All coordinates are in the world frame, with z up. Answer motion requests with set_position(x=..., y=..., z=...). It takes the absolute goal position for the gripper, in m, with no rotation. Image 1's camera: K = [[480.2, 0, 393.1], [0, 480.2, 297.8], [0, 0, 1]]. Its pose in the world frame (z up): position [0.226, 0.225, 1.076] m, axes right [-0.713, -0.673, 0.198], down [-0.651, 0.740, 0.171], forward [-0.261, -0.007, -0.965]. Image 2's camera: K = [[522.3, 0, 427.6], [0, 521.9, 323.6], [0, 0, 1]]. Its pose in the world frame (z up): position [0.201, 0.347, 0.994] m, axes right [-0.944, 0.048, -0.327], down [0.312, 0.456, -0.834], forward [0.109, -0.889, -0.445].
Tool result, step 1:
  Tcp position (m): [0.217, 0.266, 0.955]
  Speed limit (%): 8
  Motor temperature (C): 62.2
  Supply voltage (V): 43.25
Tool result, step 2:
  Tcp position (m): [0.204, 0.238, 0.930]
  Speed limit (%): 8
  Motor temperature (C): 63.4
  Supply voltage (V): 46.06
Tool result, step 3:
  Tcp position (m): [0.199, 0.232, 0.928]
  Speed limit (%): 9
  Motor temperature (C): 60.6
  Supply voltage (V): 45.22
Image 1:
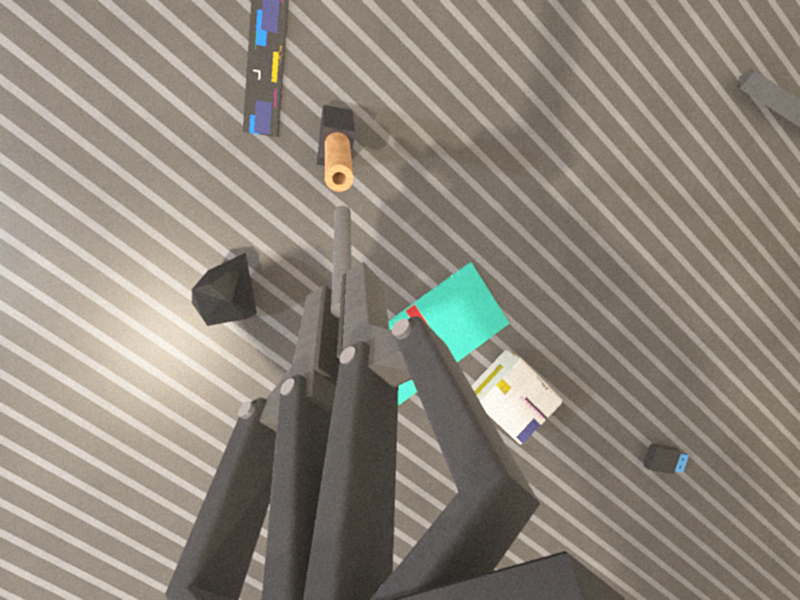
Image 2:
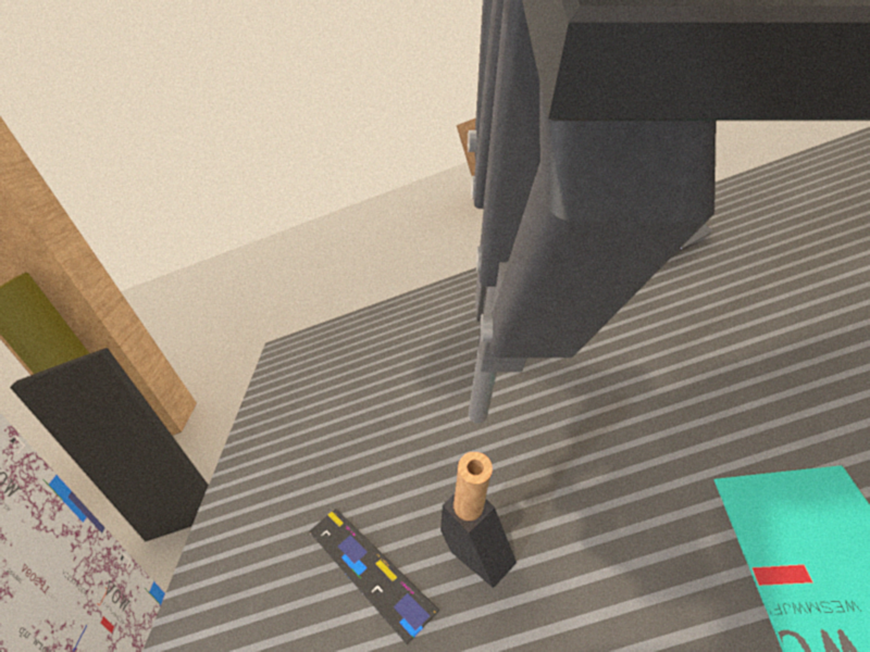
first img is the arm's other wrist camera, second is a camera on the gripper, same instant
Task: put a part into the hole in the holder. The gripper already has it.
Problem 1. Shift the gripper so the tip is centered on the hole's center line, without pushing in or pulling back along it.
set_position(x=0.198, y=0.234, z=0.927)

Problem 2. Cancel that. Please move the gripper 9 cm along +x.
set_position(x=0.289, y=0.232, z=0.928)

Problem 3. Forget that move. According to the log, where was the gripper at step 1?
[0.217, 0.266, 0.955]

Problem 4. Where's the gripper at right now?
[0.199, 0.232, 0.928]
